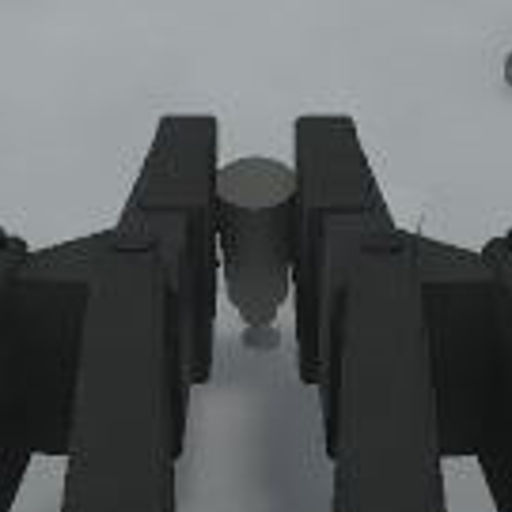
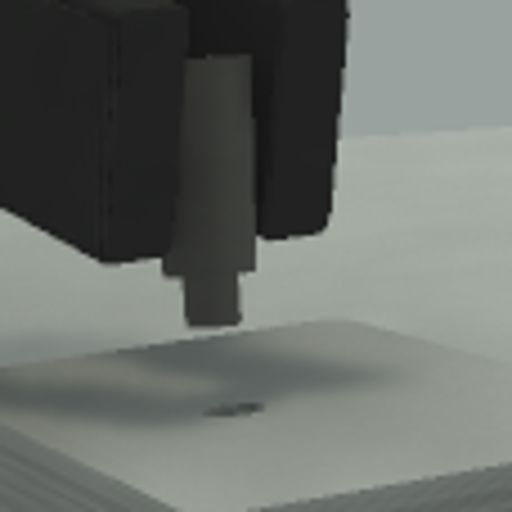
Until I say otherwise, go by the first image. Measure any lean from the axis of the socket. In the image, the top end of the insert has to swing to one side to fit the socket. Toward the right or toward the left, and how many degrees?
Toward the right, 2°

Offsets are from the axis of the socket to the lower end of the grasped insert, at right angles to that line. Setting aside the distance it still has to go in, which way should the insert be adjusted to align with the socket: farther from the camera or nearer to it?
Farther

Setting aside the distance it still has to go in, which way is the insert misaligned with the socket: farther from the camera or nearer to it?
Nearer
